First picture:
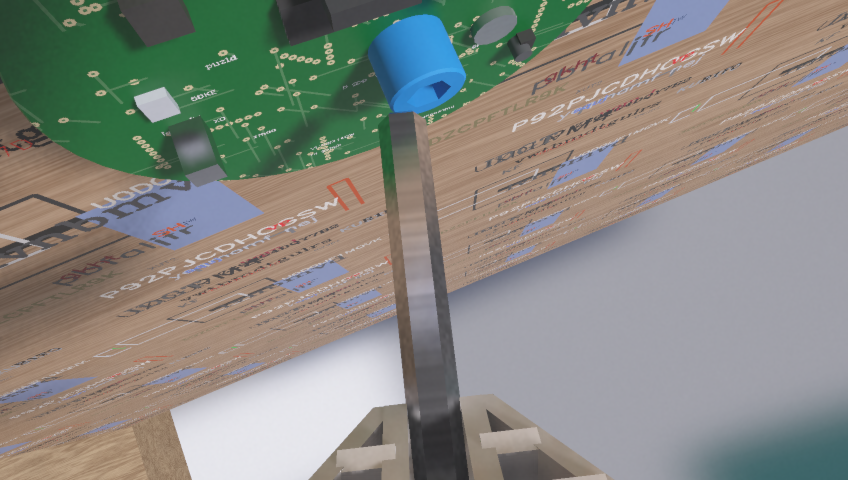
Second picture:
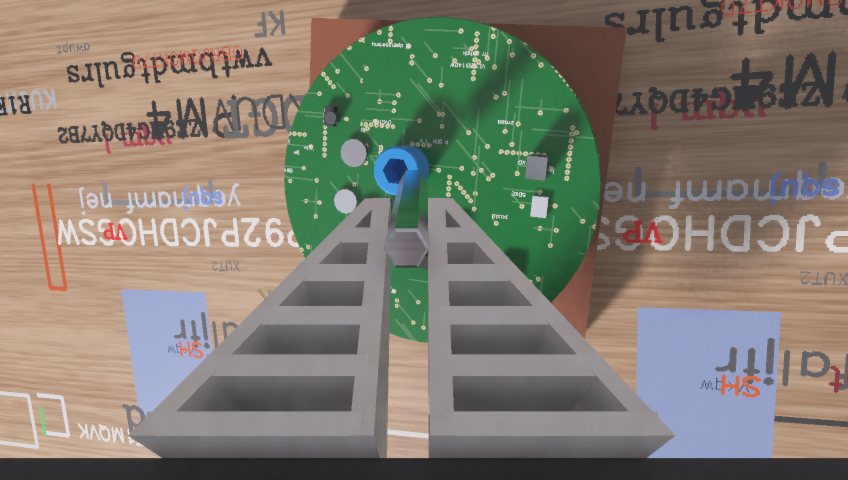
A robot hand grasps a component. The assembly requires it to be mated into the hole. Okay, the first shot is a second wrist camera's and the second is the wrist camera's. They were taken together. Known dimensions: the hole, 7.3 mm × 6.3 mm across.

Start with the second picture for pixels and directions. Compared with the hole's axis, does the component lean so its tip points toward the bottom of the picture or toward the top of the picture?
Up

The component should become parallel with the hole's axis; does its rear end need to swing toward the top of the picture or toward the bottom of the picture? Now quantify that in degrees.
Up, 8°

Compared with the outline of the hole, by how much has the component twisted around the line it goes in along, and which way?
Anticlockwise, 4°.

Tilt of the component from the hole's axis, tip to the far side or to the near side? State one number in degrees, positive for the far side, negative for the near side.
14

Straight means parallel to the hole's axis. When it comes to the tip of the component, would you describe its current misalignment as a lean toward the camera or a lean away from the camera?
Away

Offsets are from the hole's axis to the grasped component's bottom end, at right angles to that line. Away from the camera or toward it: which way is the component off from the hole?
toward

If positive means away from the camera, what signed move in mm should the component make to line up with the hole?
+5 mm
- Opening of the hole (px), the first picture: [429, 94]
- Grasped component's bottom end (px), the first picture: [401, 119]
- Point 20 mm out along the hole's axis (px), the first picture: [482, 214]
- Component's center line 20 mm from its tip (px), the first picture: [416, 253]
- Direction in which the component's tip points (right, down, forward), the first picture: [-0.11, -0.96, 0.25]
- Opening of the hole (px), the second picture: [395, 171]
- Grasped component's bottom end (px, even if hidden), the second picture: [413, 181]
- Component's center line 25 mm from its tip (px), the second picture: [411, 201]
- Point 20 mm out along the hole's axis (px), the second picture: [367, 178]
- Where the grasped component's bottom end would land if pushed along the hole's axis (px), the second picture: [416, 180]
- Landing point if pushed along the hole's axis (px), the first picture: [393, 101]
